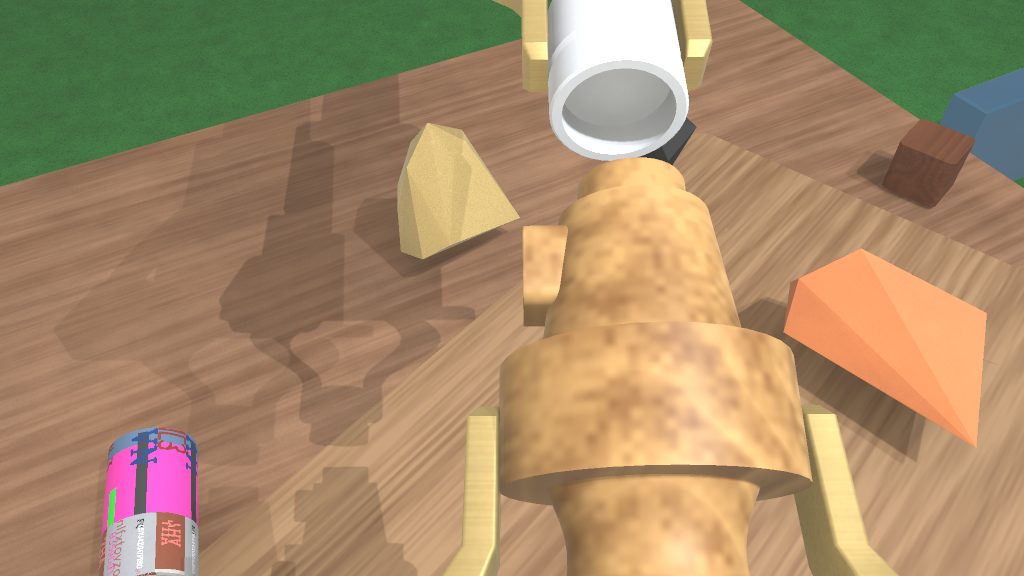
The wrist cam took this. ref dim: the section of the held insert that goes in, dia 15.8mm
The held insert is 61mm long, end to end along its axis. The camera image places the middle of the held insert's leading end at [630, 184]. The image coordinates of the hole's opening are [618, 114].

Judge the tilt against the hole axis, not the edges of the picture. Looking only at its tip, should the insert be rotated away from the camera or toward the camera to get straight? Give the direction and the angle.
Away from the camera, 11.5°

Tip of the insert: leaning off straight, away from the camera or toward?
Toward

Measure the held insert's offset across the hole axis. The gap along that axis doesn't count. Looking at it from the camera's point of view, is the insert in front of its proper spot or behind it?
behind

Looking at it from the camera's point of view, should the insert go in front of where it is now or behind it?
front

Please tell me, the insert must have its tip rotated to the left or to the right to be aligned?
To the left.

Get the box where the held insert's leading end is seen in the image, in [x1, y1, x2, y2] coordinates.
[579, 157, 681, 209]

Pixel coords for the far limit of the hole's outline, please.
[623, 153]

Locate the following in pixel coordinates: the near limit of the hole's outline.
[613, 69]

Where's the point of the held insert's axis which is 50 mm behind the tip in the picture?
[654, 538]

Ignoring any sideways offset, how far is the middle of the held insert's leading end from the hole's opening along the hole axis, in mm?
9.3 mm

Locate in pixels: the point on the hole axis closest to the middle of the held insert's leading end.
[623, 159]

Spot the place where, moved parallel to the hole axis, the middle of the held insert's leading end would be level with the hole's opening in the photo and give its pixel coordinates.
[625, 139]

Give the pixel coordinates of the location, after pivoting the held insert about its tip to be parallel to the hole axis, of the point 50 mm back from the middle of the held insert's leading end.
[666, 521]
